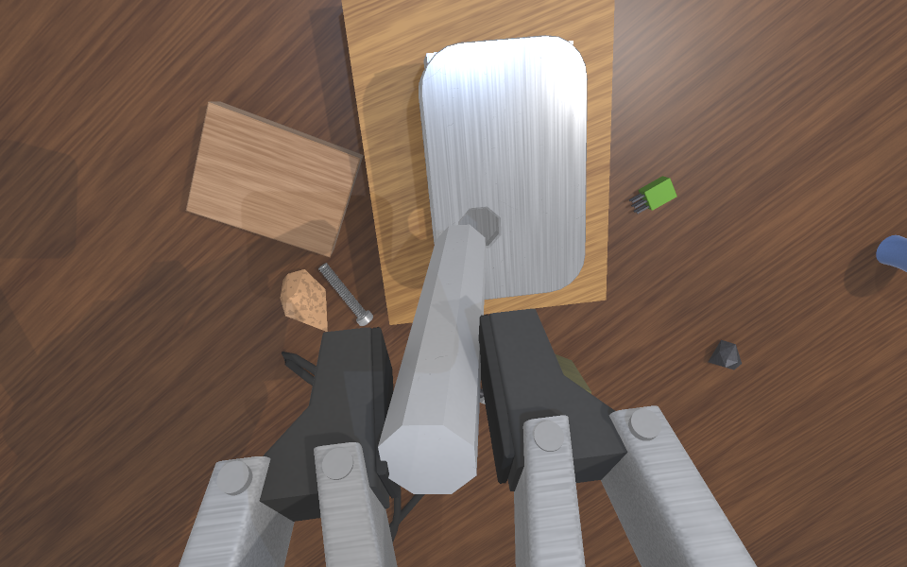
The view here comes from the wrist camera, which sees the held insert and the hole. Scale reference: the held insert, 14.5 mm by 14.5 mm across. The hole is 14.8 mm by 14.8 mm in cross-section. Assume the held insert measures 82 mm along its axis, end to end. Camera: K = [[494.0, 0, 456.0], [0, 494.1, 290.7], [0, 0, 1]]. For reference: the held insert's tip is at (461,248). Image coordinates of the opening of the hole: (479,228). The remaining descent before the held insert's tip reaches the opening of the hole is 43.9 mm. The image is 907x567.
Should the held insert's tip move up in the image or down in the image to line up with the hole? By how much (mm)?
5.1 mm down

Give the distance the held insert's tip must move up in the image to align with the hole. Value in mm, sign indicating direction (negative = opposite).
-5.1

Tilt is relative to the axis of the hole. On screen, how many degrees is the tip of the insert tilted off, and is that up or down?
7°, up

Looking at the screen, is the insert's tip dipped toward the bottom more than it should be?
No

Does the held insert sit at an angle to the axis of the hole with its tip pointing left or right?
Right

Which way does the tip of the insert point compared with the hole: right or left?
Right

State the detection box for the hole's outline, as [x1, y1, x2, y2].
[460, 208, 499, 247]

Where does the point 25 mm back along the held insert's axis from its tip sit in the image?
(455,287)

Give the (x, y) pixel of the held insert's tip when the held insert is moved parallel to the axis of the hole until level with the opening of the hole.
(449,216)
